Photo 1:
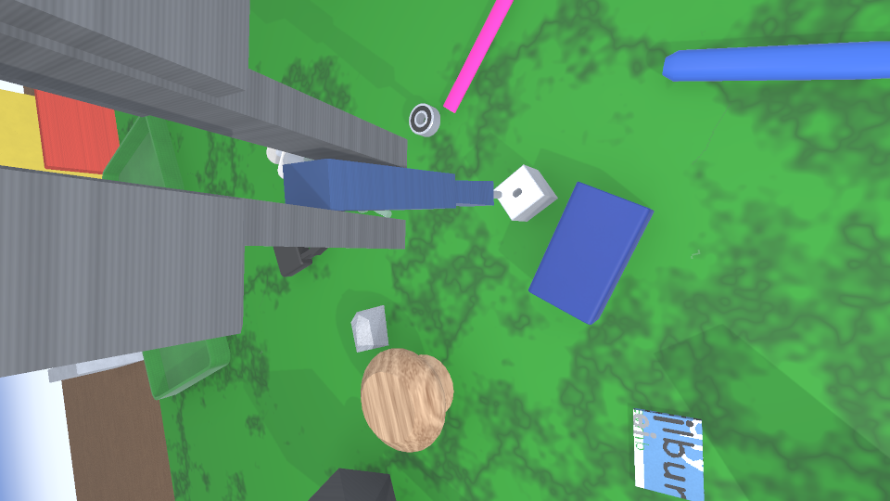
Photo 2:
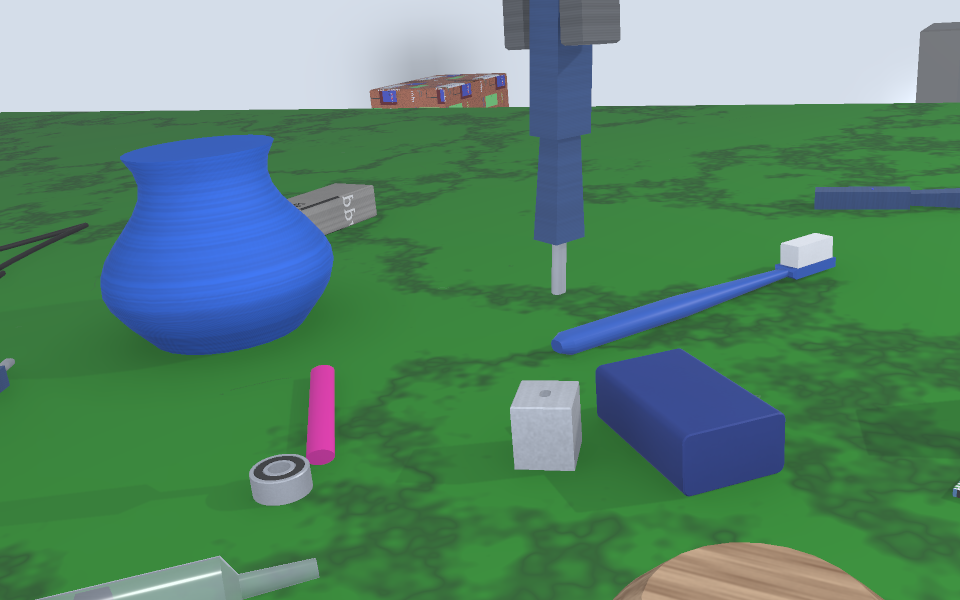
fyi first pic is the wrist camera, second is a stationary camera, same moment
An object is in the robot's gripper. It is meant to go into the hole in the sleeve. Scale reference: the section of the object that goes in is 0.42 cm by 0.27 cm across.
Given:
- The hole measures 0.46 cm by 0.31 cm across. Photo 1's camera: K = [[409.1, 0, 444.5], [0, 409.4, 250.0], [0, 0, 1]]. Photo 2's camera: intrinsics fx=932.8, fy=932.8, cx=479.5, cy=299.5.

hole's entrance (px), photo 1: (517, 192)
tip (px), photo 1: (497, 194)
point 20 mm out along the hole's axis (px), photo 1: (497, 188)
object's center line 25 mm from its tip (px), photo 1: (464, 193)
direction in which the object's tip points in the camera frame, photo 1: [0.52, -0.10, 0.85]
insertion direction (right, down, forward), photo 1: [0.54, -0.03, 0.84]
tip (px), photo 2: (558, 292)
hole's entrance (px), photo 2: (545, 393)
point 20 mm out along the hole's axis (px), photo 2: (540, 324)
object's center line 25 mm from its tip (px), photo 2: (559, 199)
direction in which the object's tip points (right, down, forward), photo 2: [0.02, 0.94, 0.35]
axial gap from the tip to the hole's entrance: 0.0284 m
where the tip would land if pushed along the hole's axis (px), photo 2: (564, 391)
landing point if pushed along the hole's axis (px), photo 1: (526, 200)

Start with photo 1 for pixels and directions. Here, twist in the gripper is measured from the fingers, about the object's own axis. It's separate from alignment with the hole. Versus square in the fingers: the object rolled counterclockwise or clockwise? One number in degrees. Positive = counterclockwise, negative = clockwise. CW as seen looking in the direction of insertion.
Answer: 0

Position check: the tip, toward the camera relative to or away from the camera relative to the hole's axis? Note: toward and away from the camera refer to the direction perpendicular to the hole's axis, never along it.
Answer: toward

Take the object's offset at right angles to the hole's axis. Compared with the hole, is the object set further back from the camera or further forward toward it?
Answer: Further forward

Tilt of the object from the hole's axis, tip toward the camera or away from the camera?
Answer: away

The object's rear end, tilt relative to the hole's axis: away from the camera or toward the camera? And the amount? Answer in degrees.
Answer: 2° toward

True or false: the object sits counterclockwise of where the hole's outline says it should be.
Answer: False.

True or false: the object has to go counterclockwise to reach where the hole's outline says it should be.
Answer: True.
